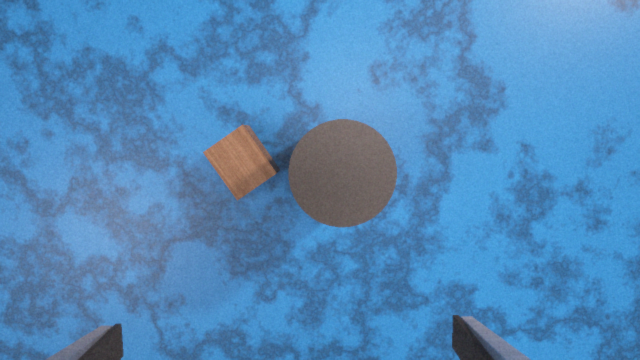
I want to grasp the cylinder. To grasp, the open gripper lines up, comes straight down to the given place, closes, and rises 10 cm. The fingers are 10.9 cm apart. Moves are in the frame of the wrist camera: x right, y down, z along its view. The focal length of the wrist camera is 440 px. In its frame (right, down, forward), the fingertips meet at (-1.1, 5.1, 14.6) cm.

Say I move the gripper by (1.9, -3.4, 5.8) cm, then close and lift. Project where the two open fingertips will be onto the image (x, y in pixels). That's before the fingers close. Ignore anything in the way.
(219, 220) and (455, 214)

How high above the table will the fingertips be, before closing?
4.4 cm

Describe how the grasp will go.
It slips out as the fingers close.

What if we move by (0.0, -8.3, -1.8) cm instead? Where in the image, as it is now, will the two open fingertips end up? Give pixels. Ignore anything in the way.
(95, 74) and (470, 67)

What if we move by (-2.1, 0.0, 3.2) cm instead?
(107, 311) and (377, 304)

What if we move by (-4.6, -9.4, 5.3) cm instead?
(74, 89) and (315, 84)

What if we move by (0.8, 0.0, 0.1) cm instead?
(148, 338) and (474, 329)
